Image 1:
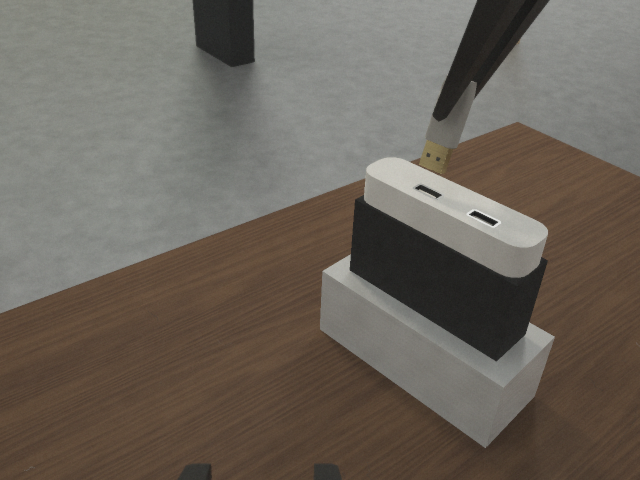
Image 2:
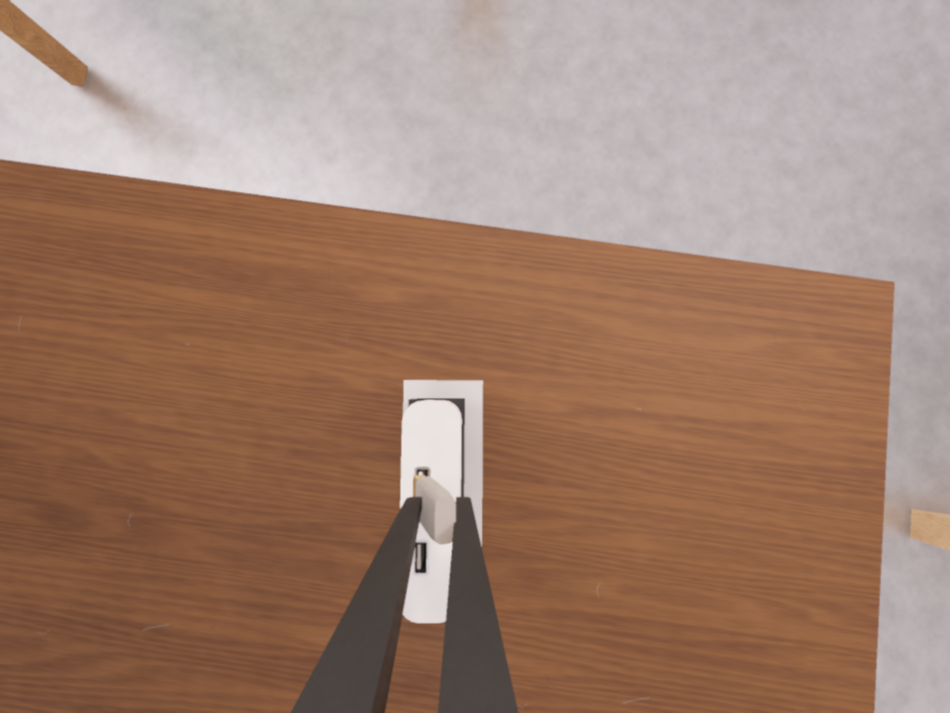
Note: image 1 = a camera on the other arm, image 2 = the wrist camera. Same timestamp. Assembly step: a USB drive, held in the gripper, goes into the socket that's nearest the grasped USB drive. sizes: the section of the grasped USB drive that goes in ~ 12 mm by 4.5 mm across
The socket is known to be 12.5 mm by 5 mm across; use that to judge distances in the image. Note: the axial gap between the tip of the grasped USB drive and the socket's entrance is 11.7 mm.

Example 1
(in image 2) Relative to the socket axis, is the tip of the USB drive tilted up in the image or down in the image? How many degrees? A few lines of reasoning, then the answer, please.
Tip at (418, 490)
30 mm back along its center line: (436, 510)
If it were straight, that would be at (405, 513)
The difference has a component of 1.1 px up in the image
At about 3.21 px/mm, that's 1.1 / 3.21 = 0.3 mm
Its tail end leans asin(0.3 / 30) = 1° that way, so its tip points down in the image
Final answer: down, 1°
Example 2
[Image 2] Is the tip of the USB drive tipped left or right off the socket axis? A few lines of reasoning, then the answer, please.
Tip at (418, 490)
30 mm back along its center line: (436, 510)
If it were straight, that would be at (405, 513)
The difference has a component of 30.7 px right
At about 3.11 px/mm, that's 30.7 / 3.11 = 9.9 mm
Its tail end leans asin(9.9 / 30) = 19° that way, so its tip points left
Final answer: left
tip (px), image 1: (431, 169)
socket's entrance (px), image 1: (428, 191)
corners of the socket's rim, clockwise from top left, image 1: (414, 188), (420, 184), (442, 195), (436, 198)
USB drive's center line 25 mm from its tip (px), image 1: (449, 115)
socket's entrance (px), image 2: (422, 484)
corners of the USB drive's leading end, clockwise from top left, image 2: (412, 475), (424, 474), (423, 505), (412, 506)
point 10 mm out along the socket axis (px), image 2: (418, 489)
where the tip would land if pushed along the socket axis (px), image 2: (422, 483)
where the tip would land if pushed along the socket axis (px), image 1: (428, 191)
